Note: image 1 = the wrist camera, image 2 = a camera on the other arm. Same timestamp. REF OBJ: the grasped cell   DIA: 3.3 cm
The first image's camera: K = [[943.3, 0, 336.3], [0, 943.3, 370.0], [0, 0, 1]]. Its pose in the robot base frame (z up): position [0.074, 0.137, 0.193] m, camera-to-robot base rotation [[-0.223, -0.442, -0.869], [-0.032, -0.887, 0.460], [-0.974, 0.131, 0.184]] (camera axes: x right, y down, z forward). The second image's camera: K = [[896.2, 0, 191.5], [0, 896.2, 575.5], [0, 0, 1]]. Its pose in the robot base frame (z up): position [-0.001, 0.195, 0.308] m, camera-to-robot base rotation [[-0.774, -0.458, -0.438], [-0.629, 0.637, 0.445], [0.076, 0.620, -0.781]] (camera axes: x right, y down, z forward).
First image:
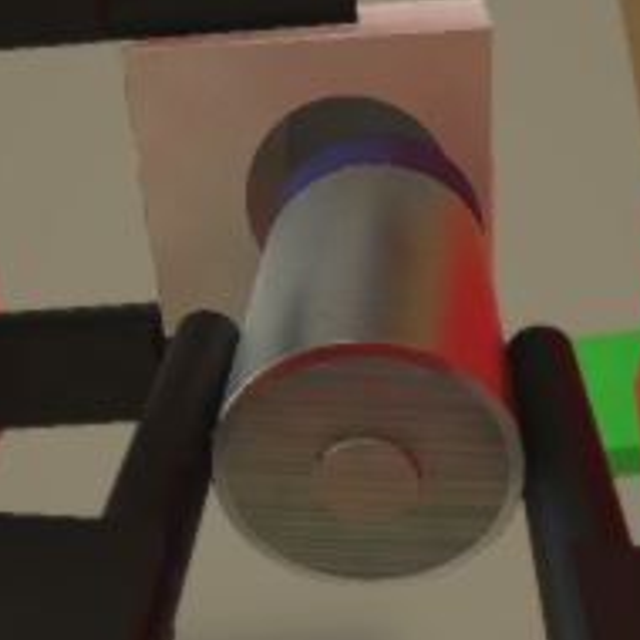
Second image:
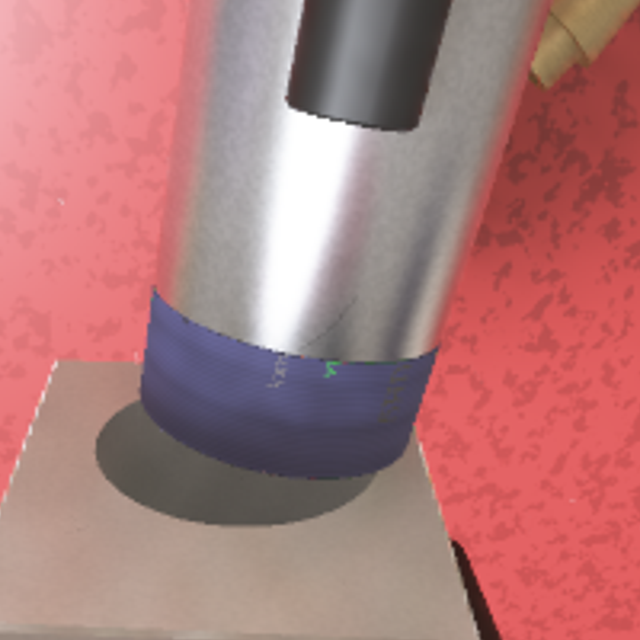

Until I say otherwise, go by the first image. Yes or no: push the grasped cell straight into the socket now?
No. Swing the grasped cell's tail end 5 deg left and 6 deg closer to the camera, pivoting on its tip. Shift the grasped cell 5.7 mm left and 2.6 mm closer to the camera. Then guide it straight in.
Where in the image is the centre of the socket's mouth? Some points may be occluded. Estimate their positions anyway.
x=349, y=204
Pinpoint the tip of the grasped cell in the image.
x=377, y=233
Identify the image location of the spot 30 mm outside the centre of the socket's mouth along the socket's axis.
x=326, y=264
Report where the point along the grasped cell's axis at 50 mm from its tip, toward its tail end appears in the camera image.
x=369, y=416
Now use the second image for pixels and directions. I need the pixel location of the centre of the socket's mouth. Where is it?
x=236, y=445
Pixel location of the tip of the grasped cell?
x=273, y=411
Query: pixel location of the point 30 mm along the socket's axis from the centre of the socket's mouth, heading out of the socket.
x=249, y=180
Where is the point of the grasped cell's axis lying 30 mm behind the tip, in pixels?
x=333, y=146
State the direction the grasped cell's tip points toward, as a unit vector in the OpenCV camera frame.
[-0.15, 0.80, 0.58]
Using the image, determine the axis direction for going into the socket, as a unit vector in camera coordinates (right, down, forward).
[-0.01, 0.78, 0.62]
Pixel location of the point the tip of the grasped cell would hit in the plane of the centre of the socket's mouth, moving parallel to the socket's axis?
x=272, y=428
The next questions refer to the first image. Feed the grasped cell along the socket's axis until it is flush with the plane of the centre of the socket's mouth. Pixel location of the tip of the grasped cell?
x=378, y=229
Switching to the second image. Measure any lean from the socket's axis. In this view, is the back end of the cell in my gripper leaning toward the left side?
No
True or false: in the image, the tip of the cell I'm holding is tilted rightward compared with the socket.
False
